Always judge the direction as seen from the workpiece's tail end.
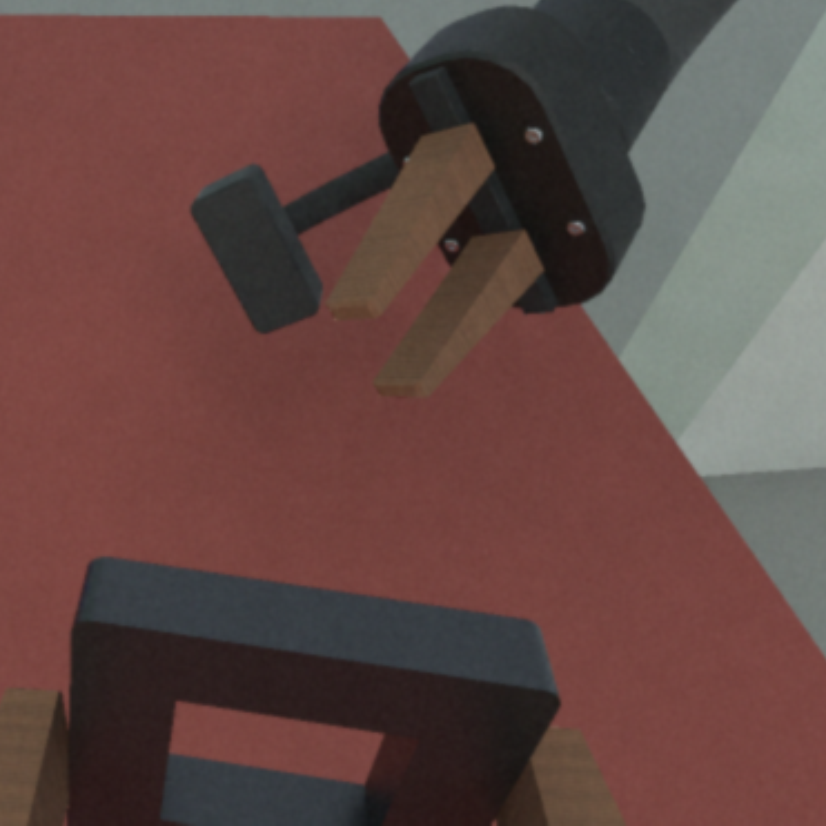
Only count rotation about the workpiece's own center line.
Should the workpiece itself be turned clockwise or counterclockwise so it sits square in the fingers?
Counterclockwise
